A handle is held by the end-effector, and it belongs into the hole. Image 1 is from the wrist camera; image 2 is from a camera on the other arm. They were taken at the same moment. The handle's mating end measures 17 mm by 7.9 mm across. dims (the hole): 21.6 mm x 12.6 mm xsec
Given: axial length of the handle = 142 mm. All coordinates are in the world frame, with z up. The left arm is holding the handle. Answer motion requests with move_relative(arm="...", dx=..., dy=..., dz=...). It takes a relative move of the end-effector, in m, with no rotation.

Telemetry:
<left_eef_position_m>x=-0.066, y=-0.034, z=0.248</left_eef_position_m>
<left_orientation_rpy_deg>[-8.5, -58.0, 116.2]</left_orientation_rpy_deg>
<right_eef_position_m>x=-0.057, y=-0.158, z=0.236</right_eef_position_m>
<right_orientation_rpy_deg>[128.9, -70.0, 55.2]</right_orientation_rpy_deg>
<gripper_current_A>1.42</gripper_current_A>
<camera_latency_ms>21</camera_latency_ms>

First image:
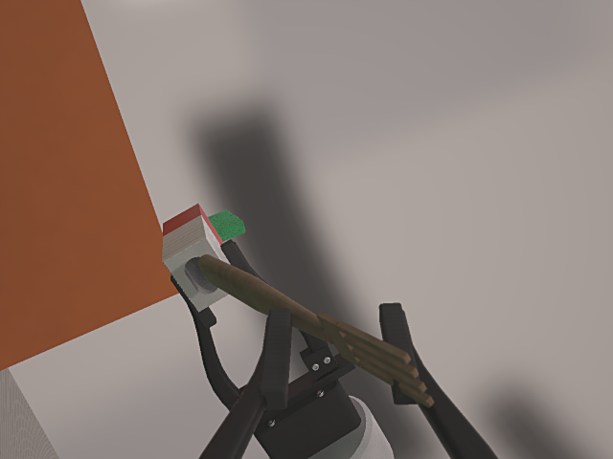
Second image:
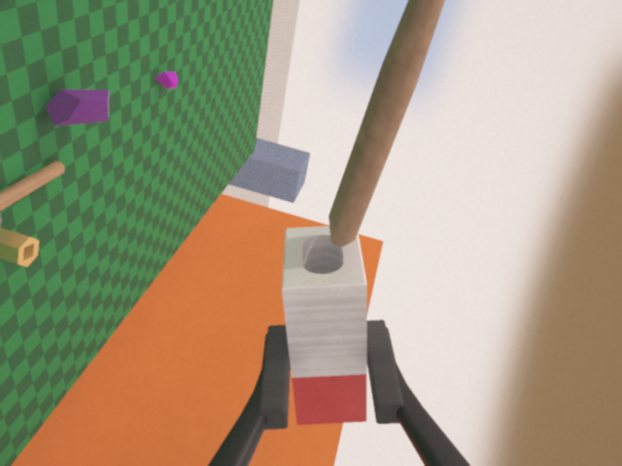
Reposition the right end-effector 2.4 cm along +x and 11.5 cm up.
move_relative(arm="right", dx=0.024, dy=0.000, dz=0.115)
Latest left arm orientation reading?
[-8.5, -58.0, 116.2]
